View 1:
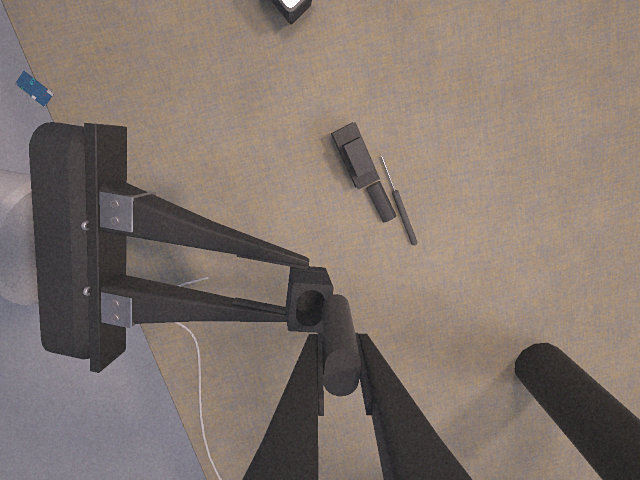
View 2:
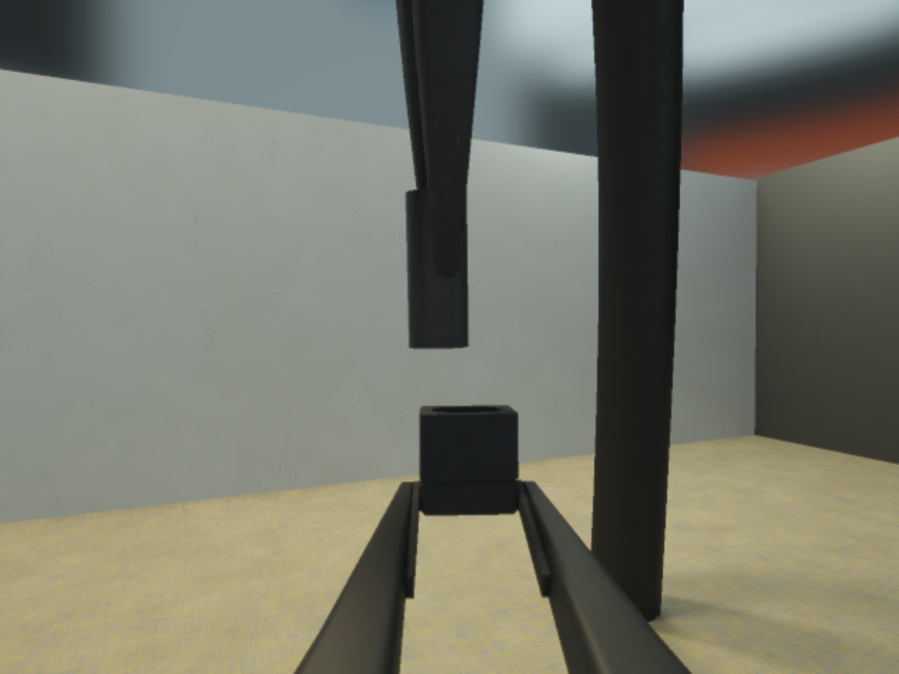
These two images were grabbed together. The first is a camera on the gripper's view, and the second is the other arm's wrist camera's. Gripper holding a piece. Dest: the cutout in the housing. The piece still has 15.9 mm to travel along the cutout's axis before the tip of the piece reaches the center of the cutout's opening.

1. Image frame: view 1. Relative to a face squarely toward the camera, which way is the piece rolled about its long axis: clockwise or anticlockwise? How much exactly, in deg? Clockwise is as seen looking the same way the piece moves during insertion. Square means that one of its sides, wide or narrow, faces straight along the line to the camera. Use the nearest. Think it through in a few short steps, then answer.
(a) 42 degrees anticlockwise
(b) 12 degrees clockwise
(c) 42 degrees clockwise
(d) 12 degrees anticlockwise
Across its tip, its midline runs from (322, 311) to (348, 313)
Square to the camera, that would run from (322, 314) to (348, 311)
So it's rolled about 12° clockwise
Answer: b
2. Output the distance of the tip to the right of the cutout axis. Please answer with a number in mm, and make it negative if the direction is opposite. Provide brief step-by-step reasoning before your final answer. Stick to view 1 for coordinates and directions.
Tip at (335, 312), cutout at (310, 308)
Gap along the axis ≈ 15.9 mm
Pushed straight in, it lands at (329, 295)
Its miss has a component of 21.6 px to the right
Scale that way ≈ 2.27 px/mm
Offset = 21.6 / 2.27 = 9.5 mm
Answer: 9.5
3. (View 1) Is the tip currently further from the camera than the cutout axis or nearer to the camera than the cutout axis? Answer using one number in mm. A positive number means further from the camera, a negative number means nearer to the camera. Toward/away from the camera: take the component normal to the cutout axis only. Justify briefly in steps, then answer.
View 1: tip at (335, 312), cutout at (310, 308)
View 2: tip at (438, 346), cutout at (466, 409)
Let g be the gap along the axis, d the offset away from view 1's camera, and s the offset to the right in view 1
s ≈ 9.5 mm
In view 1 it looks 3.8 mm out along the axis: 0.46 g + 0.89 d - 0.06 s = 3.8
In view 2 it looks 16.7 mm out along the axis: 0.99 g + 0.05 d + 0.11 s = 16.7
Solving: g = 16.0 mm, d = -3.4 mm
Answer: -3.4
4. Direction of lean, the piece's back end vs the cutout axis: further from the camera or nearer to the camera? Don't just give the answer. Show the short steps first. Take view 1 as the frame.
Tip at (335, 312)
30 mm back along its center line: (339, 354)
If it were straight, that would be at (350, 356)
The difference has a component of 4.3 px nearer to the camera
At about 2.67 px/mm, that's 4.3 / 2.67 = 1.6 mm
Its back end leans asin(1.6 / 30) = 3° that way, so its tip points further from the camera
Answer: nearer
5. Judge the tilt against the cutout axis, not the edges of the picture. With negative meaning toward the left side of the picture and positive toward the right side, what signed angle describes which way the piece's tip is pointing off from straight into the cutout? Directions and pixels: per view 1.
+6°
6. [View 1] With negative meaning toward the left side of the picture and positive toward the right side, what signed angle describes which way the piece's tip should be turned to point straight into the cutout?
-6°
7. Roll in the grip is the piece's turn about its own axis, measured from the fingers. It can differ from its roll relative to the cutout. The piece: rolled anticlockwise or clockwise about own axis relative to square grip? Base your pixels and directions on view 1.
clockwise
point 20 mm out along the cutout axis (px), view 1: (315, 331)
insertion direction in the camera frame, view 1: [-0.12, -0.28, 0.95]
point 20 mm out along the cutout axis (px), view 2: (465, 329)
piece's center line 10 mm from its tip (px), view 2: (438, 308)
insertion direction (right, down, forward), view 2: [0.01, 1.00, -0.02]
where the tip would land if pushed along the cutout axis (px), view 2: (439, 406)
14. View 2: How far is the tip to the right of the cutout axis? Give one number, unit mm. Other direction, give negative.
-7.0
